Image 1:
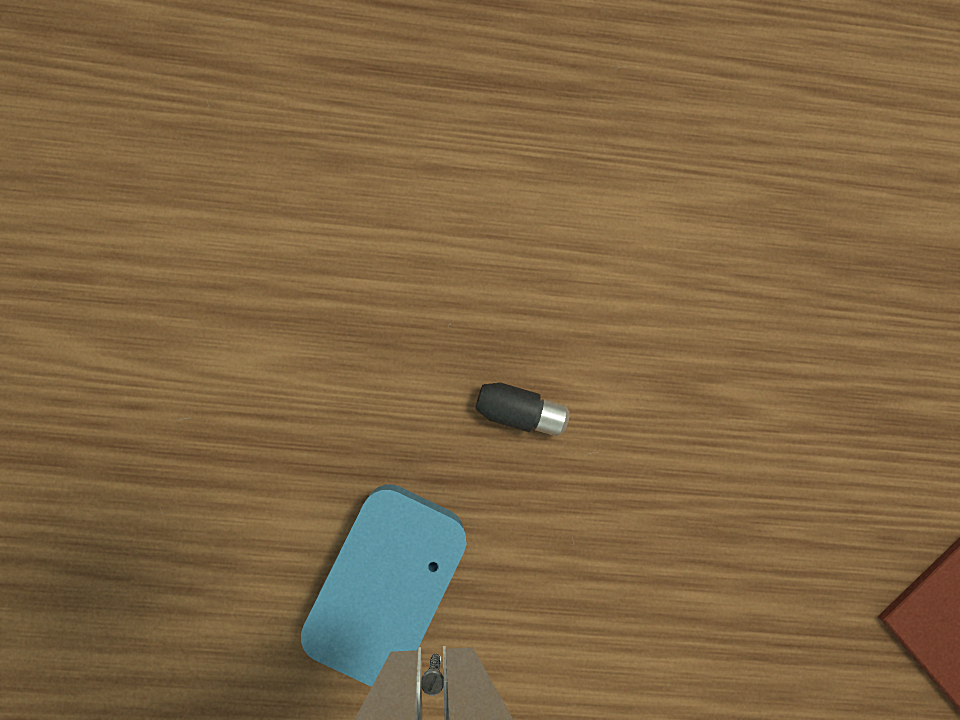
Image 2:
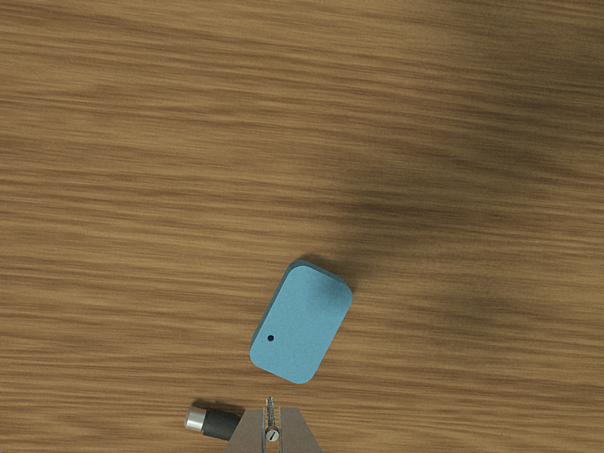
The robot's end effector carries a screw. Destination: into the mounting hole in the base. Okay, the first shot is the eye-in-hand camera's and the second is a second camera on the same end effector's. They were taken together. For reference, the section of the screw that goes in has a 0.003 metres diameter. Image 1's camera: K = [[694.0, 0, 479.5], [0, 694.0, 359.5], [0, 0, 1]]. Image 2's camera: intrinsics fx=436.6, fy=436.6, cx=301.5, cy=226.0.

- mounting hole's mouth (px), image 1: (433, 567)
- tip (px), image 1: (435, 658)
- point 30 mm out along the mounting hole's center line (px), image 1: (433, 587)
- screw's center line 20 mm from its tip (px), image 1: (432, 679)
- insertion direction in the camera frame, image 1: [-0.07, 0.06, 1.00]
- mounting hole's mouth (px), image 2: (270, 338)
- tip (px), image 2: (269, 399)
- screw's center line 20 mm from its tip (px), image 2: (272, 430)
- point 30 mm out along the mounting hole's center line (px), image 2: (270, 358)
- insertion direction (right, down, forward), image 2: [-0.07, -0.13, 0.99]
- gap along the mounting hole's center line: 83 mm
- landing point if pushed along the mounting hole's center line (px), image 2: (270, 330)
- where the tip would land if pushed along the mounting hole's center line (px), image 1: (434, 580)
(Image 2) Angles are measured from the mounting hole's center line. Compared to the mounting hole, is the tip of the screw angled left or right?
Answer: Left.
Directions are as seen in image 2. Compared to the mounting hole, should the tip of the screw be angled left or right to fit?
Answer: Right.
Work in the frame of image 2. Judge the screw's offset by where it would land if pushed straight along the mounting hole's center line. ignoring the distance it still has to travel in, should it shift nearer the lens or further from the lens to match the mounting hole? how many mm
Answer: further from the lens, 5 mm
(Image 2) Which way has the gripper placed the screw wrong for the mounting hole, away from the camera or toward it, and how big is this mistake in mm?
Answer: Toward the camera, 5 mm.
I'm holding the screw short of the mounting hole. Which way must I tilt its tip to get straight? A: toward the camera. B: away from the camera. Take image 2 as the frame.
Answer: B
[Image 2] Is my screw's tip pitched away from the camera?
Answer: No.
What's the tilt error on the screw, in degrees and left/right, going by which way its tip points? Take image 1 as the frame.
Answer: 3° right
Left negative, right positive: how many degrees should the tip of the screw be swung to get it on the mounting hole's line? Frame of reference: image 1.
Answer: -3°
